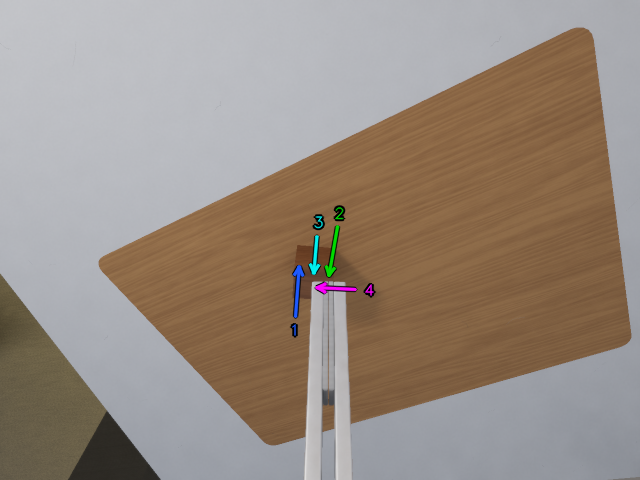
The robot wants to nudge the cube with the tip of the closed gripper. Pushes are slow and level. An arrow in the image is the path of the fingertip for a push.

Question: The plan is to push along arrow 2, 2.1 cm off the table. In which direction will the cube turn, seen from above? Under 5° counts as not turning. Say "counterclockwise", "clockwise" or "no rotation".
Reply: clockwise
